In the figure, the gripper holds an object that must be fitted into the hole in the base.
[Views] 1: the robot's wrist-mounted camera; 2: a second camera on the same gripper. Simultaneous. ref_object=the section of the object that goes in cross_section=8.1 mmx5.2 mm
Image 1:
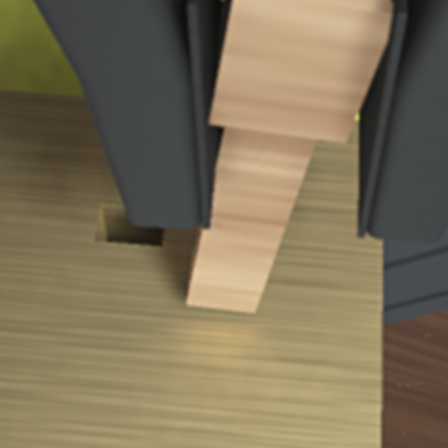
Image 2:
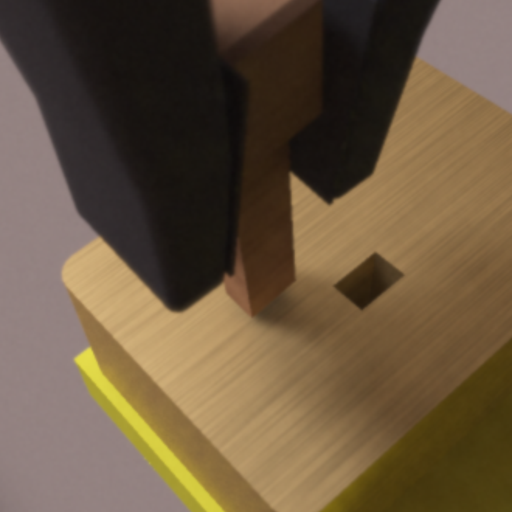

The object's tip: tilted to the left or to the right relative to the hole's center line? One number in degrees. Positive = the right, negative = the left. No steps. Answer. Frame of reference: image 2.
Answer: 1
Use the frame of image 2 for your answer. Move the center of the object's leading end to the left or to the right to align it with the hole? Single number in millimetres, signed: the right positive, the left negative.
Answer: 14.5
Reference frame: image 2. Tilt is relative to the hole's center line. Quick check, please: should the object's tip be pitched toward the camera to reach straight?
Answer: Yes
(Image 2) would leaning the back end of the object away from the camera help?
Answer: yes
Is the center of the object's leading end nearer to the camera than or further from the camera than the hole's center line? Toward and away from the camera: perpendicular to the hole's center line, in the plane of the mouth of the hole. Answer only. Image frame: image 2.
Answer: nearer
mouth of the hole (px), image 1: (131,224)
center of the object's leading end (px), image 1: (222,289)
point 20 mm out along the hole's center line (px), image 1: (119,137)
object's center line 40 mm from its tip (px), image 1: (284,67)
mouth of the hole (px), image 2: (368,280)
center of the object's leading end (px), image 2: (260,287)
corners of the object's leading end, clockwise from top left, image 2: (226,293), (269,256), (296,280), (251,318)
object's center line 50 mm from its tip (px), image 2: (226,30)
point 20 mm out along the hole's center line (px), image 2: (379,186)
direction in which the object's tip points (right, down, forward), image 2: [0.15, 0.46, 0.87]
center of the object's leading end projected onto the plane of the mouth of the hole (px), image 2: (261,293)
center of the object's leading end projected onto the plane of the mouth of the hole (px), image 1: (221,295)
